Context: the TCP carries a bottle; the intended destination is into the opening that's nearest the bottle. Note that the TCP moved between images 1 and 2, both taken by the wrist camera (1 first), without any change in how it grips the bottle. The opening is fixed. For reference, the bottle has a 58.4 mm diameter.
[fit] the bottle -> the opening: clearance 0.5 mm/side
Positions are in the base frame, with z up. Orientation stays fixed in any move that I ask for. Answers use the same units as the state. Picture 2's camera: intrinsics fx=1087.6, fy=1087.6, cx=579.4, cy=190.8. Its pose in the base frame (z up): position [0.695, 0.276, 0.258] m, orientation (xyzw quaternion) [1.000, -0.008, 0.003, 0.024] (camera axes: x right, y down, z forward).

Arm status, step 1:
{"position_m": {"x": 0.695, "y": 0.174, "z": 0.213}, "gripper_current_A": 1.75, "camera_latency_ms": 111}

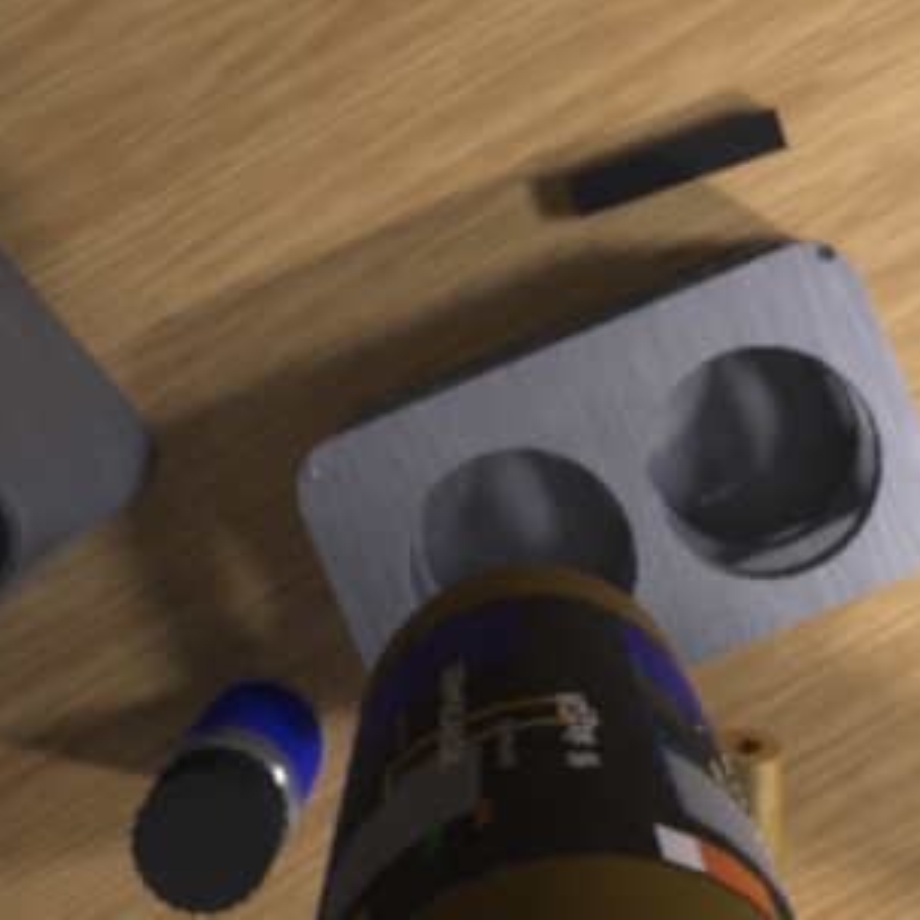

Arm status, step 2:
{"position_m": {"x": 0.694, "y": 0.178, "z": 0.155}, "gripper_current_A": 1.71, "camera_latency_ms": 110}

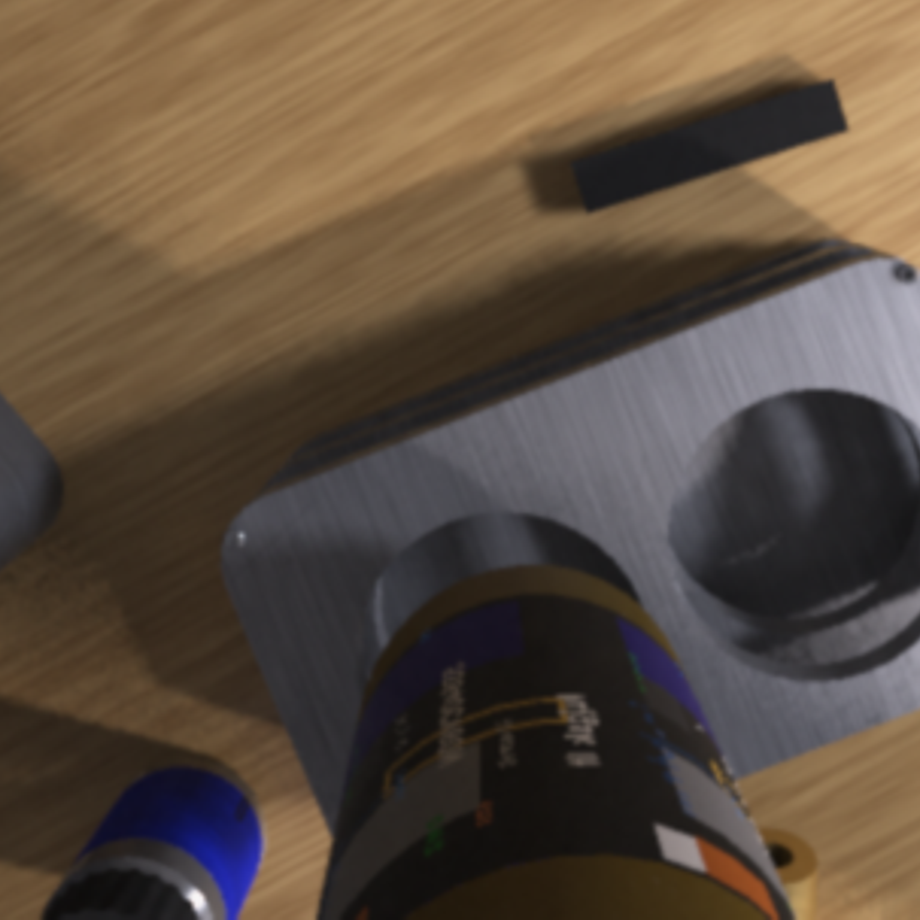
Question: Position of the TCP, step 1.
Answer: {"x": 0.695, "y": 0.174, "z": 0.213}
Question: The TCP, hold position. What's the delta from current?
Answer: {"x": 0.000, "y": 0.000, "z": 0.000}
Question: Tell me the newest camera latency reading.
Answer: 110 ms
